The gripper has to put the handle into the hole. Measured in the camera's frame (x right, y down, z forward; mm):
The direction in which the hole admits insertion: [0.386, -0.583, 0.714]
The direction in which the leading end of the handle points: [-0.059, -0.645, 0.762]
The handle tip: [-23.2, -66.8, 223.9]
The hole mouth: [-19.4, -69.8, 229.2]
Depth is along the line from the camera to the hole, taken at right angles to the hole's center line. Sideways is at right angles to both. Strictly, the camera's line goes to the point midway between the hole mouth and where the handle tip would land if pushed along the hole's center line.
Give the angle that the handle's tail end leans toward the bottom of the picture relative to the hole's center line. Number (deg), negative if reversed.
18
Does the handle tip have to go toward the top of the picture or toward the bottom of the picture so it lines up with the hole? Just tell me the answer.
Down
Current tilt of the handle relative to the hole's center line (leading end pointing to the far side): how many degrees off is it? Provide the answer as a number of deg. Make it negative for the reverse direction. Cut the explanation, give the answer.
20
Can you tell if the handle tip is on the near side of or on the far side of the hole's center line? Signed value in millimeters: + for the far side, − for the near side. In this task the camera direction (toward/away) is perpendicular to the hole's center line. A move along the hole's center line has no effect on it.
0.2
